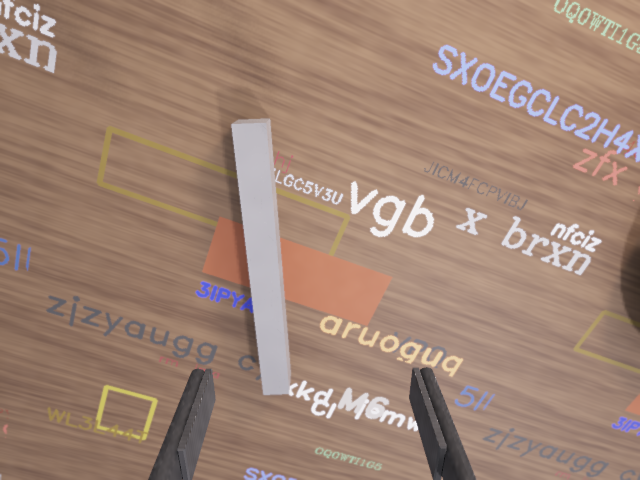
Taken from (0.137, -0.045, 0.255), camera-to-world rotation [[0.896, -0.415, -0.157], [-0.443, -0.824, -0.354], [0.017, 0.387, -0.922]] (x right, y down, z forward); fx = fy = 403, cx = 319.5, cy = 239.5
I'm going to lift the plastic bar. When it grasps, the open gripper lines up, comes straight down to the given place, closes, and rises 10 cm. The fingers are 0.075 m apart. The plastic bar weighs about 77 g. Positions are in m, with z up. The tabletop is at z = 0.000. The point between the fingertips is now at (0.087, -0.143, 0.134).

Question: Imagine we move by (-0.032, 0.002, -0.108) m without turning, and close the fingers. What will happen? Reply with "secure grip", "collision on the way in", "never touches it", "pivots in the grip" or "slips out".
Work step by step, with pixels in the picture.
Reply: Open fingertips: (207, 278) and (324, 278)
Their height above the table: 0.026 m
Way in: clear.
Between the pads: nothing. They close 0.004 m short of it.
Answer: never touches it

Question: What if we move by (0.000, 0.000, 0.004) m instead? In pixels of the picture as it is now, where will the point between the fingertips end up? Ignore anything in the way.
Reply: (312, 391)

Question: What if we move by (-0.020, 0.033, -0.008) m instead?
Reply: (227, 326)

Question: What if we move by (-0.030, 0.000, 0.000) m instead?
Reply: (246, 410)

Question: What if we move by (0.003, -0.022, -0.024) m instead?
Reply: (341, 377)

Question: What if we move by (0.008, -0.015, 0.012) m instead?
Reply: (349, 427)

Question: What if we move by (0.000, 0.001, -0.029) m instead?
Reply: (311, 334)

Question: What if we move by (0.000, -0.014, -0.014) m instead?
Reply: (327, 382)

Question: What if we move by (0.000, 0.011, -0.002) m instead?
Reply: (300, 359)
